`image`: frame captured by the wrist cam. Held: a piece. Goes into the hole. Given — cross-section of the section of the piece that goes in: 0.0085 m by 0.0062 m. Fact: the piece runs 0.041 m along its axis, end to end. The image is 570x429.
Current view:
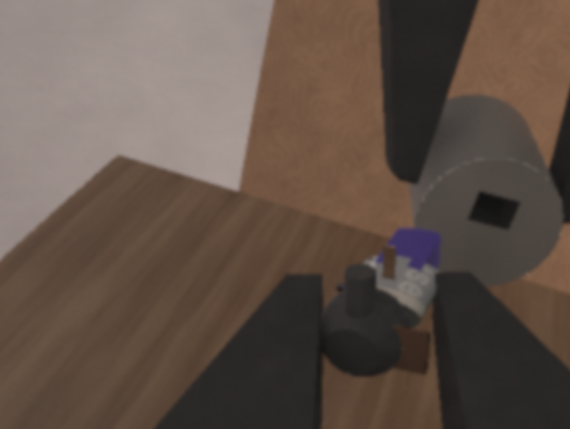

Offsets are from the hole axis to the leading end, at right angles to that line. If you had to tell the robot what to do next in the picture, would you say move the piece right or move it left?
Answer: I'd say move it right.
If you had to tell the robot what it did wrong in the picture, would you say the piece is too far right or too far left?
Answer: I'd say it's too far left.
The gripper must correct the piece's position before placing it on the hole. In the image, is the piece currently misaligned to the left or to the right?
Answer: To the left
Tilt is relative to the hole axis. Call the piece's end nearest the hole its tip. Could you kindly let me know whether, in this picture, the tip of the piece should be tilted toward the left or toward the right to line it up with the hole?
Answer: The tip should be tilted toward the left.
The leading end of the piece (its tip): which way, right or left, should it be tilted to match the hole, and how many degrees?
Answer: Left, 19°
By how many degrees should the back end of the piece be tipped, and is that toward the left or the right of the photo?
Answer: 19°, toward the right.
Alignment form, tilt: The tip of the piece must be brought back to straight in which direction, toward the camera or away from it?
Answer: The tip must be brought back 10° toward the camera.
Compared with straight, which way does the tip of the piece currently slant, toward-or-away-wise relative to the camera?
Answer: Away from the camera
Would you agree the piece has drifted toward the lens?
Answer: Yes
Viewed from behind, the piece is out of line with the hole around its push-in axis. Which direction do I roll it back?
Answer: Clockwise
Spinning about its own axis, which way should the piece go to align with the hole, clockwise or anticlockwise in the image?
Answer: It should go clockwise.
